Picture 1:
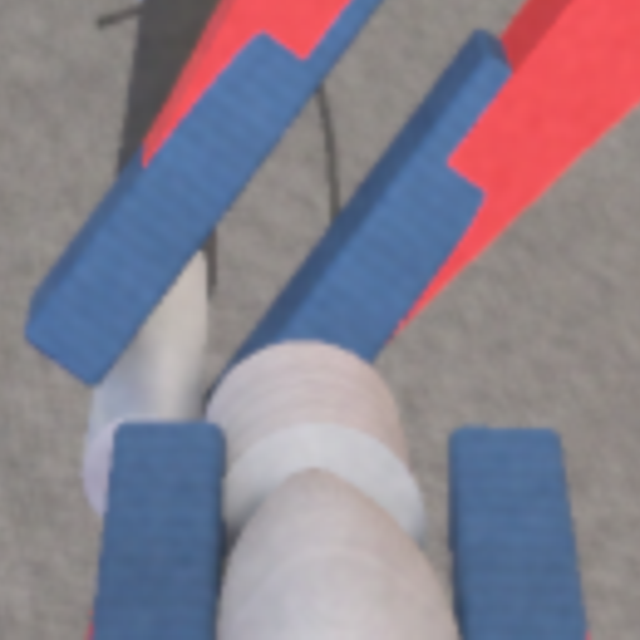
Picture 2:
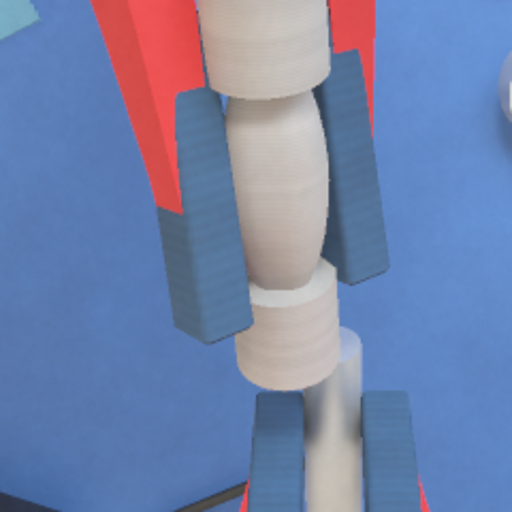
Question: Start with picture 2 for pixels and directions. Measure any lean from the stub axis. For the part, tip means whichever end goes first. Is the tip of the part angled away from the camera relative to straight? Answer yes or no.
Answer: yes
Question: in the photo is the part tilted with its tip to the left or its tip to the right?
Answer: right
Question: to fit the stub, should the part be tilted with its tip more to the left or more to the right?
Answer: left
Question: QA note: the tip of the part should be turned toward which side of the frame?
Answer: Left
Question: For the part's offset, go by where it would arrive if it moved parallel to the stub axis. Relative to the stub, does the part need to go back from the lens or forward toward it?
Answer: Back from the lens, 10.9 mm.
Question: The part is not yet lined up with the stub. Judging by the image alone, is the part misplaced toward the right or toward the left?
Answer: Toward the left
